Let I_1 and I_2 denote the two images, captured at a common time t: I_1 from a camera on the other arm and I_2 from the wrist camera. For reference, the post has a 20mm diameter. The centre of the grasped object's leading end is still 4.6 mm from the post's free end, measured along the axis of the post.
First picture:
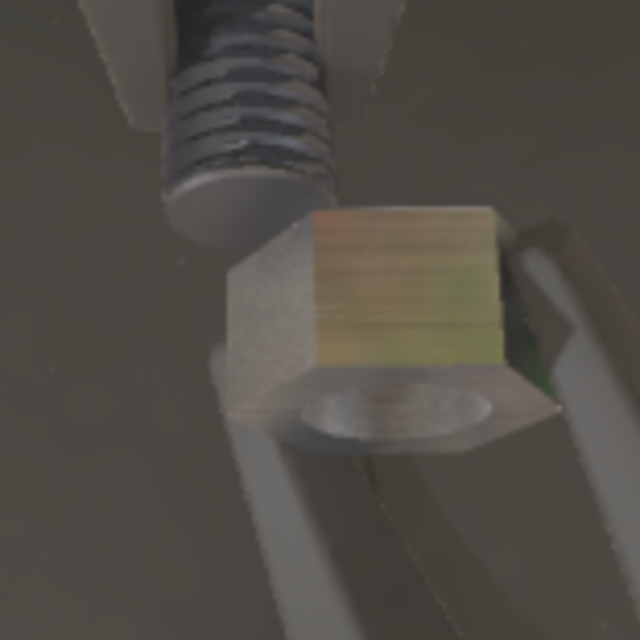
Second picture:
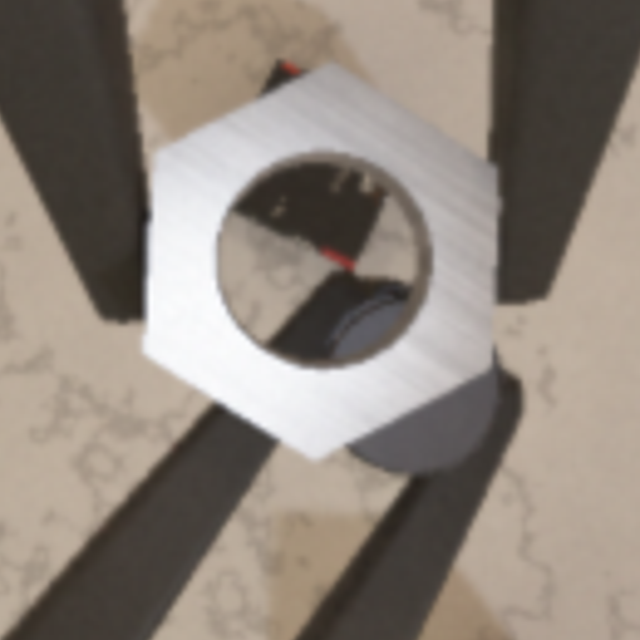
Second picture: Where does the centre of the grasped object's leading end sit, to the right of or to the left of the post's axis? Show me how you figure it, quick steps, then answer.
Leading end at [317, 261], post at [412, 387]
Gap along the axis ≈ 4.6 mm
Pushed straight on, it lands at [317, 261]
Its miss has a component of 95.1 px to the left
Scale that way ≈ 9.46 px/mm
Offset = 95.1 / 9.46 = 10.1 mm
=> left
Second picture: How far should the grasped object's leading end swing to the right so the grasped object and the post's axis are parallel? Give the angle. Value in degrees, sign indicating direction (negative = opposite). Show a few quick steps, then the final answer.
Leading end at [317, 261]
10 mm back along its center line: [320, 260]
If it were straight, that would be at [316, 261]
The difference has a component of 4.3 px to the right
At about 10.37 px/mm, that's 4.3 / 10.37 = 0.4 mm
Its rear end leans asin(0.4 / 10) = 2° that way, so its leading end points to the left
=> 2
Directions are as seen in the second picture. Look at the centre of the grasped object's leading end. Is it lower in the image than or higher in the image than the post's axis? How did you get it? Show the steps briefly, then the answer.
Leading end at [317, 261], post at [412, 387]
Gap along the axis ≈ 4.6 mm
Pushed straight on, it lands at [317, 261]
Its miss has a component of 126.1 px toward the top of the picture
Scale that way ≈ 9.46 px/mm
Offset = 126.1 / 9.46 = 13.3 mm
=> higher
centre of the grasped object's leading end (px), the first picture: [391, 269]
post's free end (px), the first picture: [250, 214]
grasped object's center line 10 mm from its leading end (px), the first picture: [394, 352]
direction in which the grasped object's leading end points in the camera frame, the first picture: [0.00, -0.89, 0.46]
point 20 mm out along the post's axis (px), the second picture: [423, 403]
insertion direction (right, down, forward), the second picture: [-0.01, -0.05, 1.00]
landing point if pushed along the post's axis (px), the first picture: [388, 232]
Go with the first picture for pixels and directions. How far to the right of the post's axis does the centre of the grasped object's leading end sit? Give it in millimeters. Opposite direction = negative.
15.3
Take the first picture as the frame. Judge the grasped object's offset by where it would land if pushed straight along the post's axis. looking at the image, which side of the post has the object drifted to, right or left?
right
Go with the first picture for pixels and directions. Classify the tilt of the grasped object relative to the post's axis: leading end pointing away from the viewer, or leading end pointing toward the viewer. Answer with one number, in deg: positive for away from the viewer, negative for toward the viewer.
-1
